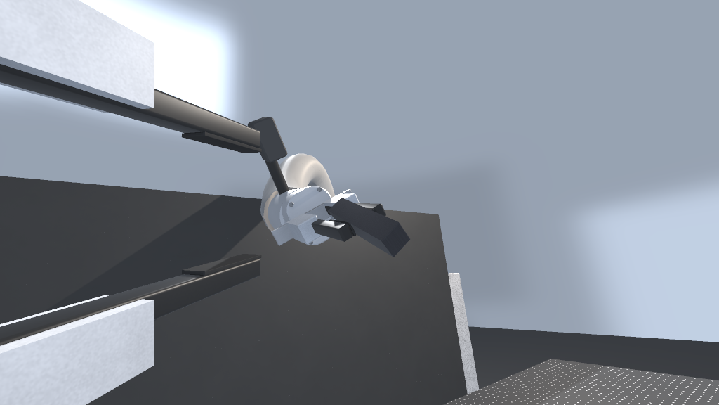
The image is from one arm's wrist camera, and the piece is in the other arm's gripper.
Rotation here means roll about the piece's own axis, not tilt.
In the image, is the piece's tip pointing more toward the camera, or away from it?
toward

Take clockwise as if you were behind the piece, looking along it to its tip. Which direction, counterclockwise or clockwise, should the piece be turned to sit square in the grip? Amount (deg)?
counterclockwise, 17 degrees

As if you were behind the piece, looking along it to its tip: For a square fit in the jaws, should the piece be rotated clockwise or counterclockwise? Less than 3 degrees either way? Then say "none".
counterclockwise

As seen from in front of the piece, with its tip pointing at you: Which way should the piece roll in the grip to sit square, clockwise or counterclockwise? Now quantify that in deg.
clockwise, 17 degrees
